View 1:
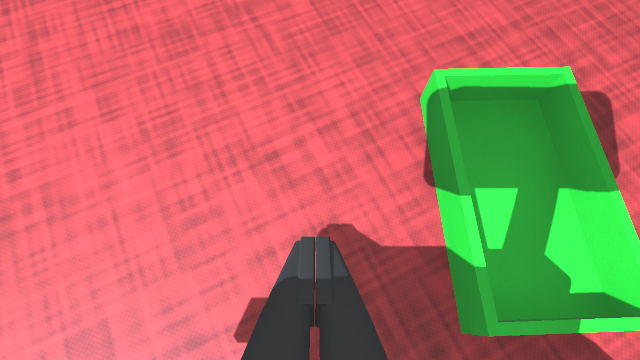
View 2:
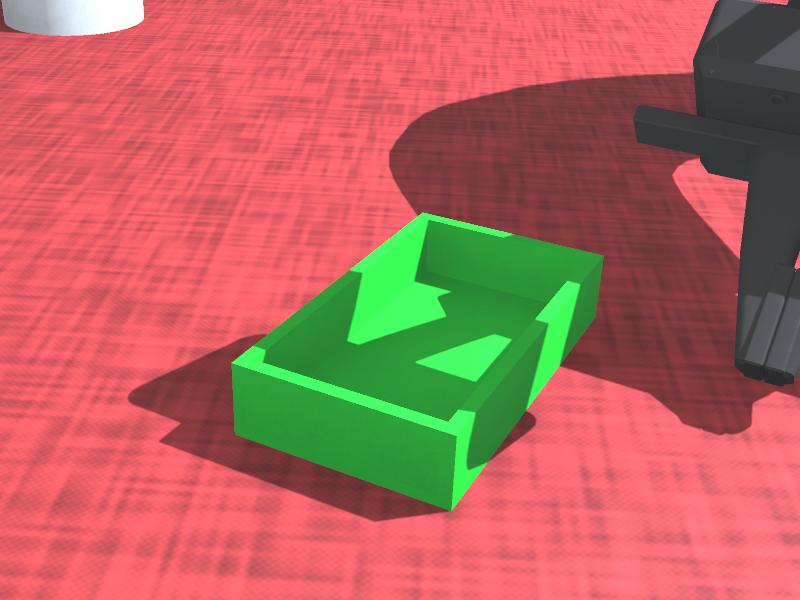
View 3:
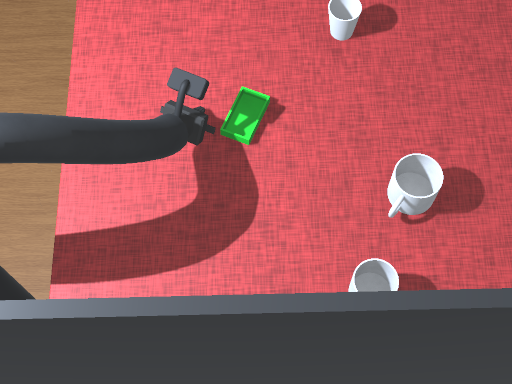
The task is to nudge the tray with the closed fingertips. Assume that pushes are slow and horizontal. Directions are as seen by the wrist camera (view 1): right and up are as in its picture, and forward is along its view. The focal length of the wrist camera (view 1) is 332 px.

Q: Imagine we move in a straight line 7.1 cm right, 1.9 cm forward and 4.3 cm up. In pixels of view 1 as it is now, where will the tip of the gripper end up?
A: (481, 138)

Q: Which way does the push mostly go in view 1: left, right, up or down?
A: right

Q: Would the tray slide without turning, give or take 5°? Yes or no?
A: No

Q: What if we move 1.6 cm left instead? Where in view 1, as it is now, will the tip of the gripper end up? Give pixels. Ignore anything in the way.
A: (273, 247)

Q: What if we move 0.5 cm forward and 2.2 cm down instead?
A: (315, 301)
